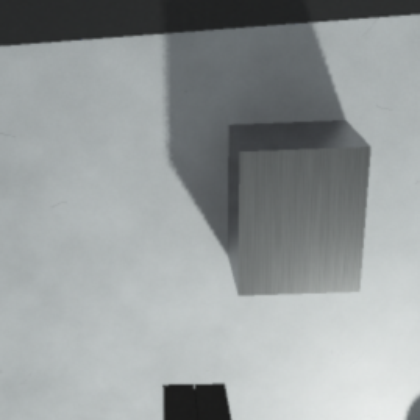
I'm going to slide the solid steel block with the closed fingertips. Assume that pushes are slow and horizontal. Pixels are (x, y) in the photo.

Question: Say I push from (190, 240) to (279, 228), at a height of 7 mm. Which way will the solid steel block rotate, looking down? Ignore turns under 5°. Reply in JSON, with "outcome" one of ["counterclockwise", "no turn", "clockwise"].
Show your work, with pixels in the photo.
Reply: In the photo, it goes mostly right.
The center of mass is at (292, 206). Projected to the push's height, it's at (287, 196).
The push's line passes below the center of mass.
Pushing right, below the center of mass, turns it counterclockwise.
Answer: {"outcome": "counterclockwise"}
